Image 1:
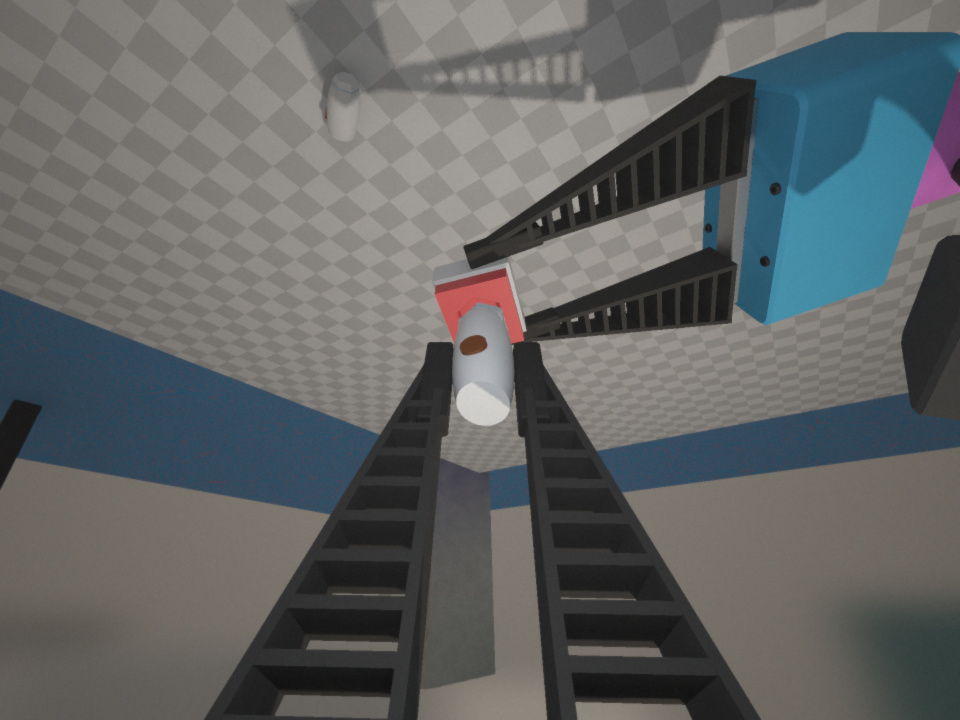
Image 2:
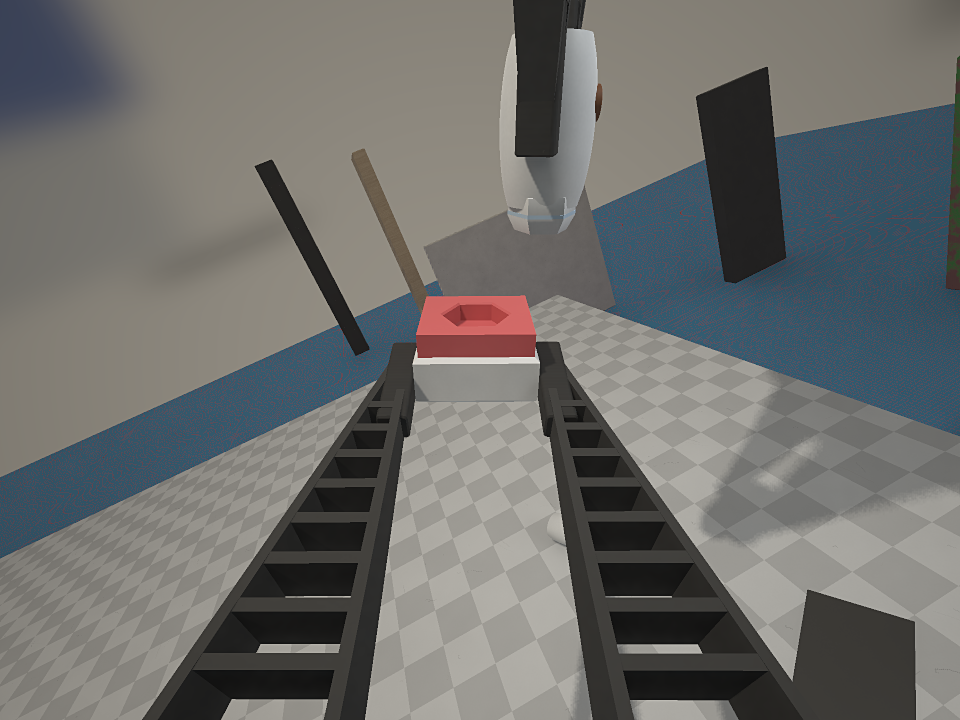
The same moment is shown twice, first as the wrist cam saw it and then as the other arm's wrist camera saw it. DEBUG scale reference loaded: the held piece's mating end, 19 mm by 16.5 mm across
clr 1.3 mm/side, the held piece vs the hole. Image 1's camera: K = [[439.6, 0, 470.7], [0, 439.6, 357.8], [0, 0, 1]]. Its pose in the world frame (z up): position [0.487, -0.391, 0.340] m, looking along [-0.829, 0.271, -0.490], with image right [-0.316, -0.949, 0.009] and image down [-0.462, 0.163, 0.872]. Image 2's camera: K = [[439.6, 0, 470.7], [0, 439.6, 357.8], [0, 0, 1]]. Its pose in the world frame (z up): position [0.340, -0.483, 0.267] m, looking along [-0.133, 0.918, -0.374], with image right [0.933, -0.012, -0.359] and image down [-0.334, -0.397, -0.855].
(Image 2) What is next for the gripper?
Move the held piece 19.0 mm to the left and 4.8 mm away from the viewer. Then guide it straight in.
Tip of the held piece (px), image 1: (483, 318)
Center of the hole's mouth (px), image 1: (481, 318)
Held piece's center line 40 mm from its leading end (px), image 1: (483, 391)
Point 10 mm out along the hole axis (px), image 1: (481, 331)
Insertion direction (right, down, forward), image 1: [0.02, -0.64, 0.77]
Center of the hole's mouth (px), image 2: (475, 313)
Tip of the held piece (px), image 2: (540, 229)
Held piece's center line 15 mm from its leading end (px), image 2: (543, 172)
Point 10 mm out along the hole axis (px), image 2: (475, 284)
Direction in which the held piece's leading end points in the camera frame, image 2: [0.01, 0.88, 0.47]
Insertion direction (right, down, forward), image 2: [0.01, 0.88, 0.48]
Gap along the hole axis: 28.5 mm
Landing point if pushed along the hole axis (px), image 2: (534, 320)
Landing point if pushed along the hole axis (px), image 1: (483, 280)
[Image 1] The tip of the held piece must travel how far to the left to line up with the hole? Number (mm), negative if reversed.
1.0
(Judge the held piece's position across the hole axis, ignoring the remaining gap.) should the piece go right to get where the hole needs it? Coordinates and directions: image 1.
no
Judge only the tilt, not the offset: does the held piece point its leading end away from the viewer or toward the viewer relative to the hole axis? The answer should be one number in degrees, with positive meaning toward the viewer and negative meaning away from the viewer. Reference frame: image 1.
0
